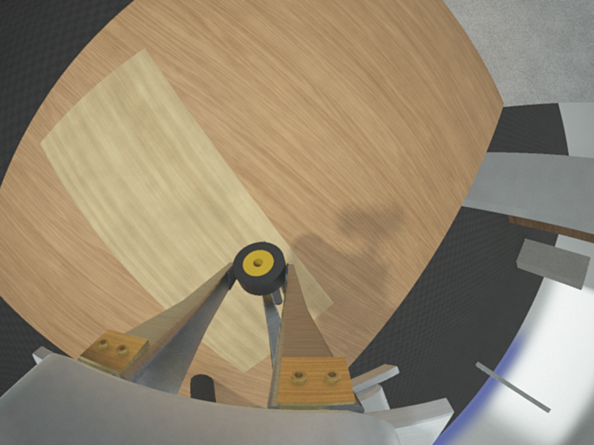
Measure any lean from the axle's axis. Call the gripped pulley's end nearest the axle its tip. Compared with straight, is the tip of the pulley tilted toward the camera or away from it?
The tip is tilted 3° toward the camera.

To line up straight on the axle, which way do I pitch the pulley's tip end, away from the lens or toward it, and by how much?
Away from the lens, 3°

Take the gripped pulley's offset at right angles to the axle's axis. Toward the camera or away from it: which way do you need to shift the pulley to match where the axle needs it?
Away
